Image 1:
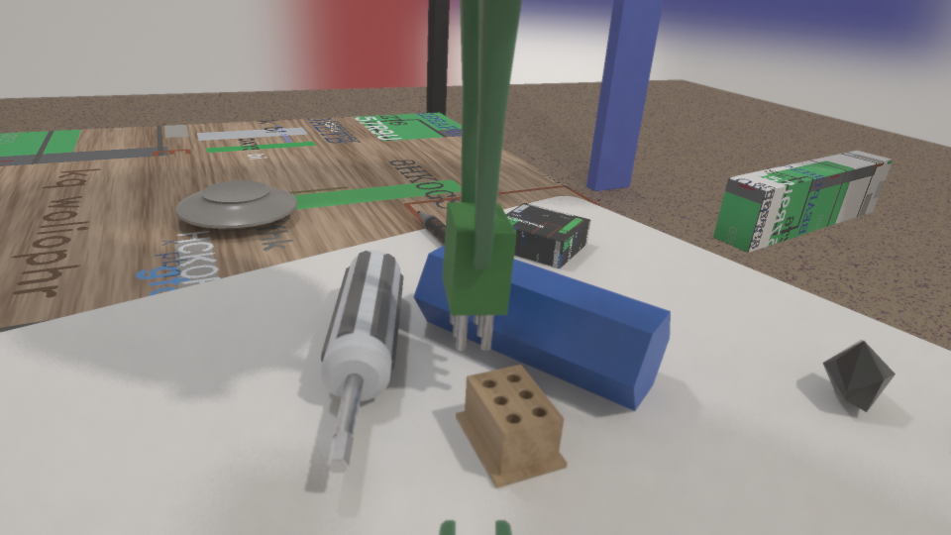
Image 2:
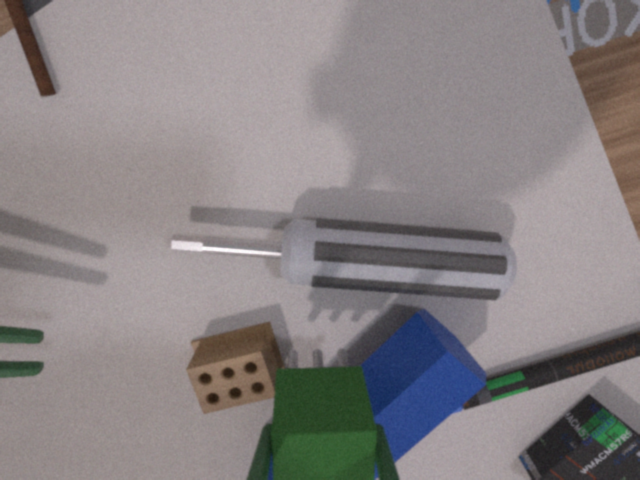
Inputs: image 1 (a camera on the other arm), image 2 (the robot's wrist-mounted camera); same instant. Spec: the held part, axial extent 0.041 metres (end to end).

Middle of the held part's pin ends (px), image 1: [469, 334]
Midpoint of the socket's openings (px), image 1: [513, 396]
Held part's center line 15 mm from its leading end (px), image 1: [473, 293]
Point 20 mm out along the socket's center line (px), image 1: [519, 337]
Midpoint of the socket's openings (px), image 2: [231, 383]
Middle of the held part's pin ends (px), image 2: [317, 363]
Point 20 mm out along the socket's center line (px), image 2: [219, 424]
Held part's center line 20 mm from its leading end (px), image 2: [320, 404]
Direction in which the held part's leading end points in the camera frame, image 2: [-0.05, -0.31, 0.95]
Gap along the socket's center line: 2.2 mm
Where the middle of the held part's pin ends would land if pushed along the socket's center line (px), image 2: [317, 360]
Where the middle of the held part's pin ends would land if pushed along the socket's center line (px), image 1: [469, 340]
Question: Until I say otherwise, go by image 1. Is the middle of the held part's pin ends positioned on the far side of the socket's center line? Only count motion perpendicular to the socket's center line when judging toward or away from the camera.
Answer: Yes
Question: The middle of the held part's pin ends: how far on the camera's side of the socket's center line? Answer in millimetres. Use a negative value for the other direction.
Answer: -26.5
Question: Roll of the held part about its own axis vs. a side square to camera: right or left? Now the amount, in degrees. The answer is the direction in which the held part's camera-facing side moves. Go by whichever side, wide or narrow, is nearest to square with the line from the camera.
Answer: 11° right
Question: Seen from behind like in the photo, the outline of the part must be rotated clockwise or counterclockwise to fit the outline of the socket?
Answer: counterclockwise
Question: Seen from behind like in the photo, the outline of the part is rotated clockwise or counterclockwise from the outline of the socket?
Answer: clockwise
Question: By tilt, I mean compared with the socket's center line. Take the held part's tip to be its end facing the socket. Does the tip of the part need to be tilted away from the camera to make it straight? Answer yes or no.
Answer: yes
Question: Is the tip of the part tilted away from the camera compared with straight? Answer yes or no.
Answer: no
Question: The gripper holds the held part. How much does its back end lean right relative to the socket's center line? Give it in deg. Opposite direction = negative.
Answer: 1
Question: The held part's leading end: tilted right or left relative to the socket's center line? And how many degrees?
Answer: 1° left
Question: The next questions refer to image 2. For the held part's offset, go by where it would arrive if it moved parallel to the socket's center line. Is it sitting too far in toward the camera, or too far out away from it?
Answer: Too far in toward the camera
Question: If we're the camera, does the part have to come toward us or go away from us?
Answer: away from us
